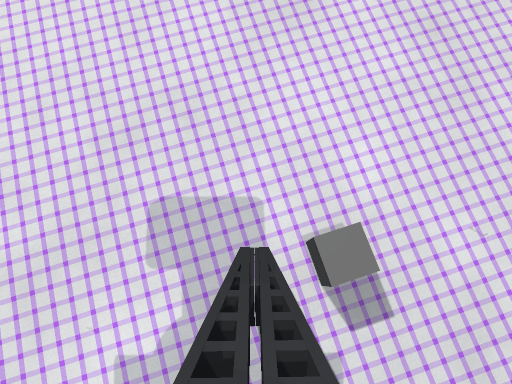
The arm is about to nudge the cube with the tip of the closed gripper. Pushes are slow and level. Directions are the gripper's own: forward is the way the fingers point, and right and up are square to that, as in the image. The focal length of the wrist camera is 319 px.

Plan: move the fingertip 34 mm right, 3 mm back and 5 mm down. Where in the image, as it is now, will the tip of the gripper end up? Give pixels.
(337, 279)

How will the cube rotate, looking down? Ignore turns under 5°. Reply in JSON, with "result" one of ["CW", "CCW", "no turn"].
{"result": "CCW"}
